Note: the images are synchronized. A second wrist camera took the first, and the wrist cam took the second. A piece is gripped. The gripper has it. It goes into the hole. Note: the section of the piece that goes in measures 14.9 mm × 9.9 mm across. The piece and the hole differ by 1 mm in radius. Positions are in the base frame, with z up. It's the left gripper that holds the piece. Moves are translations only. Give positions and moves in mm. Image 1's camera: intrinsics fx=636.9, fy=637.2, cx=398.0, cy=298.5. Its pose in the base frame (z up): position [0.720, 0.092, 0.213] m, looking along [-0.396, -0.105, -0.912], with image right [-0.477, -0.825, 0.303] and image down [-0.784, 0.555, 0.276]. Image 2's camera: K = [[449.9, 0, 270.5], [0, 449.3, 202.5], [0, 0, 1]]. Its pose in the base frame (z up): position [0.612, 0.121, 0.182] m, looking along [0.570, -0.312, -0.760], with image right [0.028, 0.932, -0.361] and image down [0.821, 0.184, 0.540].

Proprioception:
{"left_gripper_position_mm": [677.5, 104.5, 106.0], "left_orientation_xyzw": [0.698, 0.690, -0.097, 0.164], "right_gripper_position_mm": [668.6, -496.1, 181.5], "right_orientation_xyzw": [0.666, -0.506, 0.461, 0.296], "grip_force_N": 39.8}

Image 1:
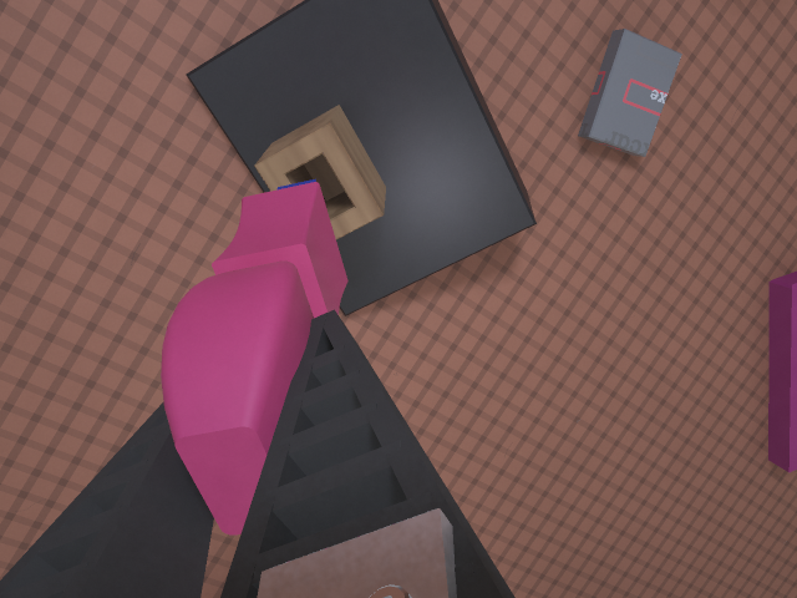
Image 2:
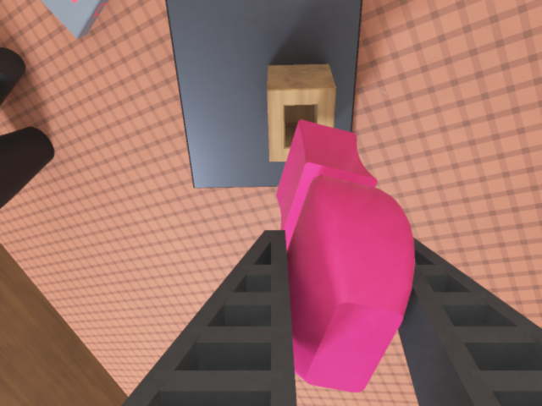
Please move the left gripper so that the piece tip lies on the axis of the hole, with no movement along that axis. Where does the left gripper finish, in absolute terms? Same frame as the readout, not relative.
[676.8, 102.2, 106.9]

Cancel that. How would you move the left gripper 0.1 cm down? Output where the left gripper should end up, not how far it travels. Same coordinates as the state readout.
[677.5, 104.5, 105.0]
